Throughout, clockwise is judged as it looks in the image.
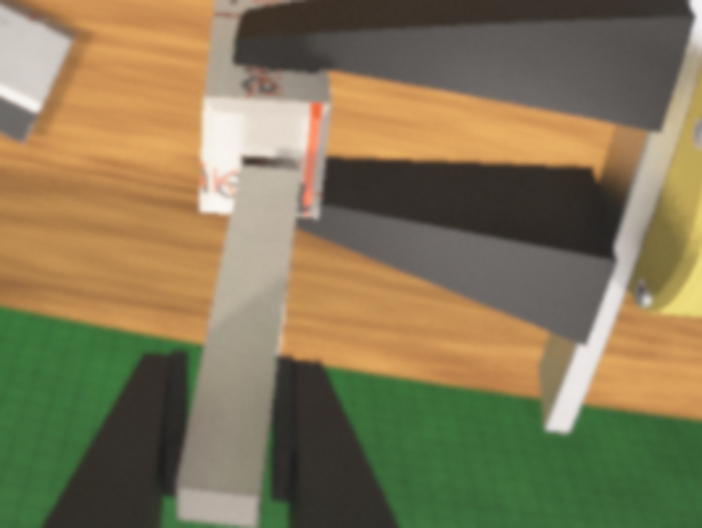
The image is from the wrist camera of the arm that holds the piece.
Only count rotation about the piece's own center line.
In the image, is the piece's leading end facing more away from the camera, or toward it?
Away
